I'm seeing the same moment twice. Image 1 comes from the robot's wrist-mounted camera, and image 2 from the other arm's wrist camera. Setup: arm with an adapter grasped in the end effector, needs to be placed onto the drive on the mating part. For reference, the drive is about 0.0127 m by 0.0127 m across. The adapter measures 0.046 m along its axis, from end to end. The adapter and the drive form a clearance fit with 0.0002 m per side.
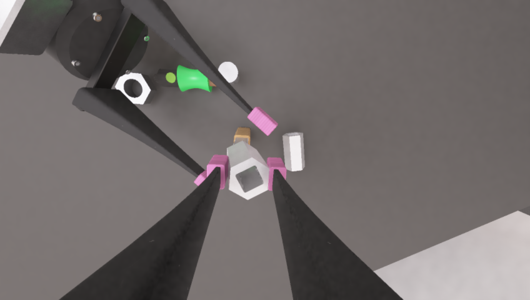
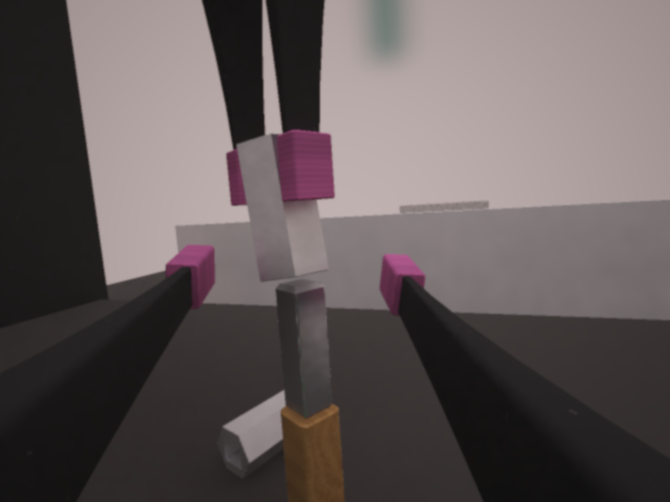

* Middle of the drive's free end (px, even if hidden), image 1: [239, 156]
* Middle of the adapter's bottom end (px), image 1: [241, 156]
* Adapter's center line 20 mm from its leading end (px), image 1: [244, 164]
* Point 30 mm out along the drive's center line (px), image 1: [236, 169]
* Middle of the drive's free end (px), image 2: [299, 282]
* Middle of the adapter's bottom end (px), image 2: [294, 274]
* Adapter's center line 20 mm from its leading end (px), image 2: [284, 218]
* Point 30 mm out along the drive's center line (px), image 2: [292, 195]
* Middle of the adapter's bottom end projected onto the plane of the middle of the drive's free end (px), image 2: [295, 282]
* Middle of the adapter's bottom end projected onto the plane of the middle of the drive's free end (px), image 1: [241, 155]
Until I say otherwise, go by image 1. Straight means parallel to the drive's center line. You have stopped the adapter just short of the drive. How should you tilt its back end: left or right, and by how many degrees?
Left, 9°
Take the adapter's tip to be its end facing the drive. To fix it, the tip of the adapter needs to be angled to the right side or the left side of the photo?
It needs to be angled to the right side.
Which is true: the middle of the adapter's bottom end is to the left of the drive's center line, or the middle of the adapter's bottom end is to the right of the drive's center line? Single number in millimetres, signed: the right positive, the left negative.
2
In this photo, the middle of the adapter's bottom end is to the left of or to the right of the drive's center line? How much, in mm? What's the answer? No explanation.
2 mm right
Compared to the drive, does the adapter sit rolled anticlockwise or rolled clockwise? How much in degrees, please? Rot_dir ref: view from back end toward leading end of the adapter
27° anticlockwise
